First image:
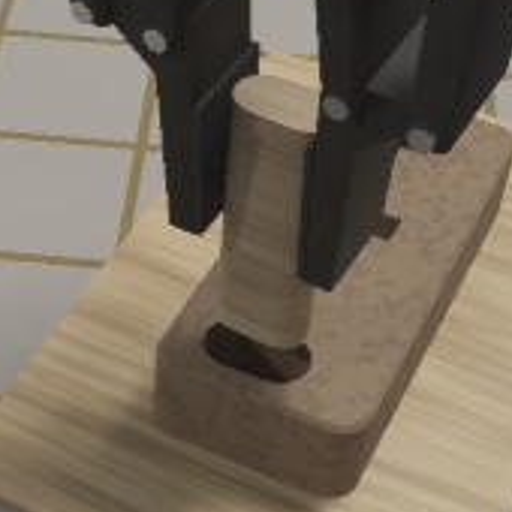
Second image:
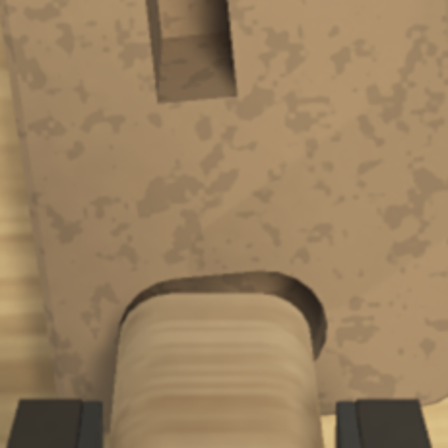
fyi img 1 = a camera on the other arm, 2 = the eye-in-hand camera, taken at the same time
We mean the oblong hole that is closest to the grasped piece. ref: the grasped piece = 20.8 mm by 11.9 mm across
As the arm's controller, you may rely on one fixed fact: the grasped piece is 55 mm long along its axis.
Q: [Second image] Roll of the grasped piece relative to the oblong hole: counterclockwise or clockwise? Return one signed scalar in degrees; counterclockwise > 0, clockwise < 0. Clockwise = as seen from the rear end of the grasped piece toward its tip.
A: -6
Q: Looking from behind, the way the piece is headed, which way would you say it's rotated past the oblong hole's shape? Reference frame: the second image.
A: Clockwise.
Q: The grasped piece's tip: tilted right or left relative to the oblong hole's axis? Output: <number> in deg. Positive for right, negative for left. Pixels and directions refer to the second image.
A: 0
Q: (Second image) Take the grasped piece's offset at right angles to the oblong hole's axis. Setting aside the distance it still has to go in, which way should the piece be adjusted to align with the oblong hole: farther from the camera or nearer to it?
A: Farther
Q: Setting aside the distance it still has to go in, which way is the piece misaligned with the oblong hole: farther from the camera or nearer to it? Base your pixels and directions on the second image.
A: Nearer
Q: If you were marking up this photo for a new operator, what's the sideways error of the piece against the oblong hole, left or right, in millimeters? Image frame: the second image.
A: Left, 0.9 mm
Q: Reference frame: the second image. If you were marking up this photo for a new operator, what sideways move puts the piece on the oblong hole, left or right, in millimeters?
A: Right, 0.9 mm
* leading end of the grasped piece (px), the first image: x=262, y=319
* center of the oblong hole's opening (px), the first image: x=257, y=350
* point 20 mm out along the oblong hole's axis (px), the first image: x=265, y=281
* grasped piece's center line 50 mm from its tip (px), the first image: x=284, y=126
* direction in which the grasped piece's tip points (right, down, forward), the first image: [-0.03, 0.67, 0.74]
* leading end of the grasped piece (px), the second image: x=215, y=342
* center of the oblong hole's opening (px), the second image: x=223, y=332
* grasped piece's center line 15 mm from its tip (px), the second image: x=216, y=424
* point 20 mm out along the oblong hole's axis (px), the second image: x=225, y=438
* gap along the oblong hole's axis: 6.4 mm
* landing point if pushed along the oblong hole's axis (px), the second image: x=214, y=311
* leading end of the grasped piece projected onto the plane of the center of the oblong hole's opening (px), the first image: x=259, y=340
